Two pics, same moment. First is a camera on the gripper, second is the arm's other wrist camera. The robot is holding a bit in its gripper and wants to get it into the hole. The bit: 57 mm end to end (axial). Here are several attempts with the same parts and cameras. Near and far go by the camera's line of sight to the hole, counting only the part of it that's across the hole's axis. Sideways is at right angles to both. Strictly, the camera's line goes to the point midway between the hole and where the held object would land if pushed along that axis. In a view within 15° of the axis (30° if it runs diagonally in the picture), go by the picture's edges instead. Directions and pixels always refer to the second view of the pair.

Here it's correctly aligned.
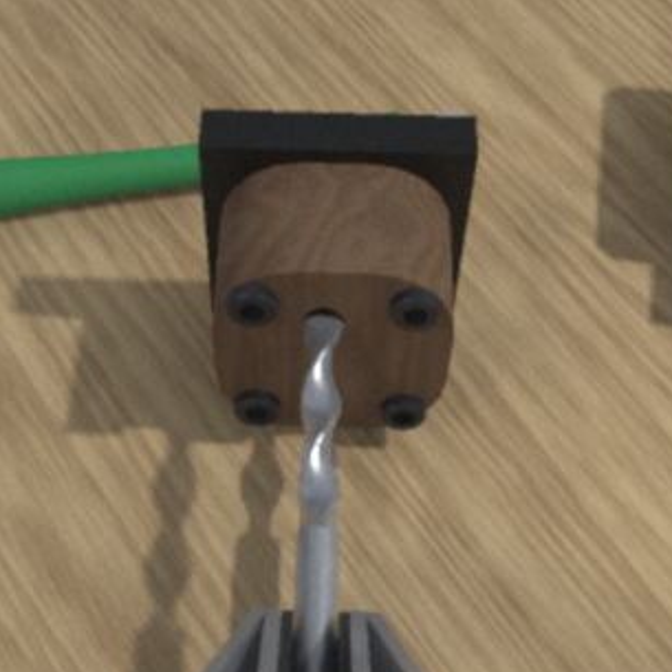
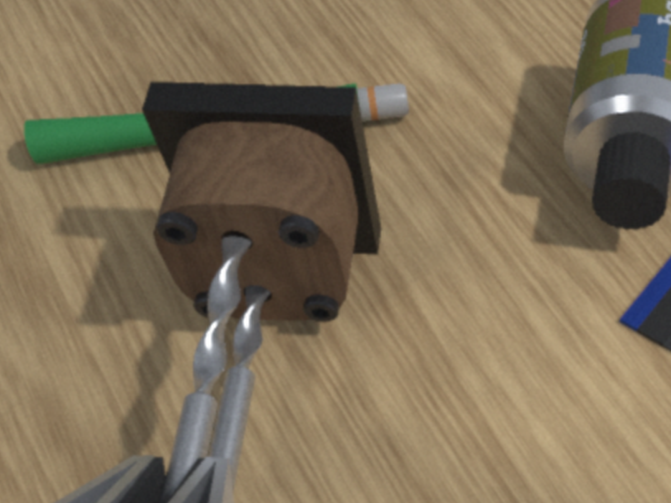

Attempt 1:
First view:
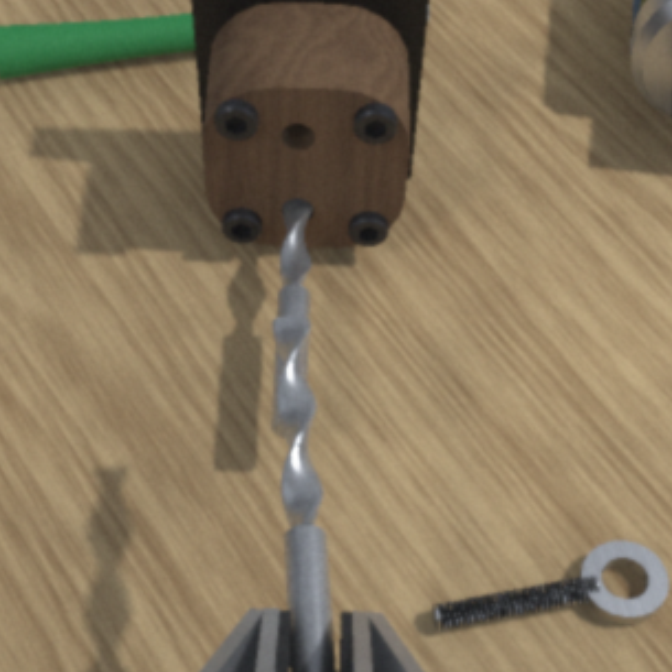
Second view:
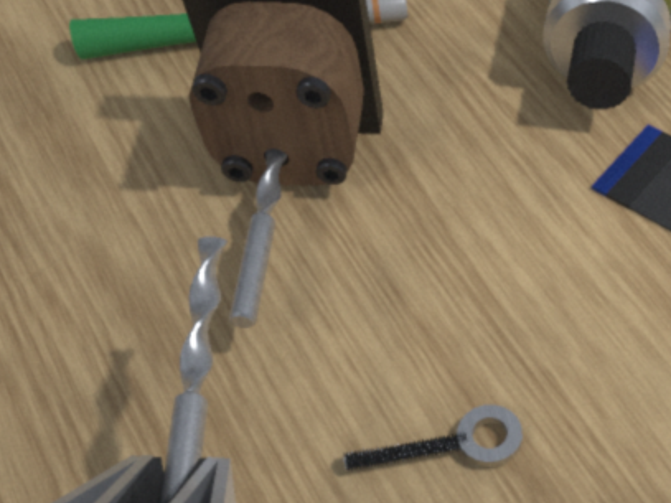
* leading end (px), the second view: (212, 241)
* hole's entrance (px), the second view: (260, 102)
